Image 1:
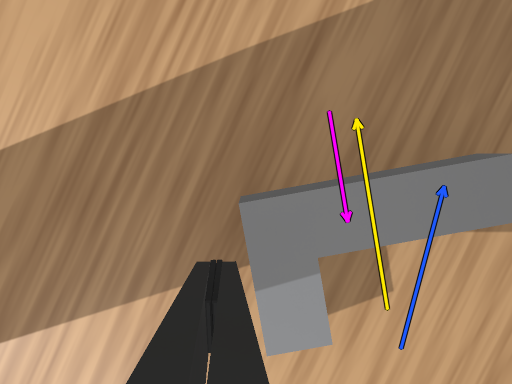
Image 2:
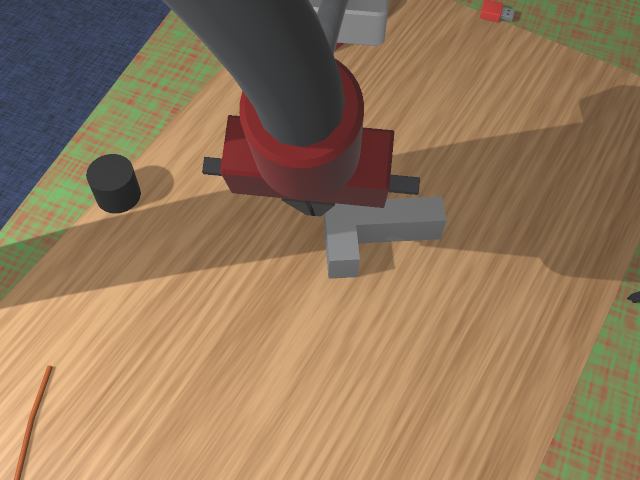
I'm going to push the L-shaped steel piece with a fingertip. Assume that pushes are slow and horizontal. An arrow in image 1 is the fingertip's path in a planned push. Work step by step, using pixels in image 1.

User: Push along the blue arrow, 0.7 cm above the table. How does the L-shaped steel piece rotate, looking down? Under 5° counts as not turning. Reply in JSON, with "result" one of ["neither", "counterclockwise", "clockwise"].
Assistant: Center of mass: [351, 229]
Path: [401, 347] to [444, 187]
Looking along the push, its line passes 3.1 cm right of the center of mass.
Pushing on the right turns it counterclockwise.
Answer: {"result": "counterclockwise"}
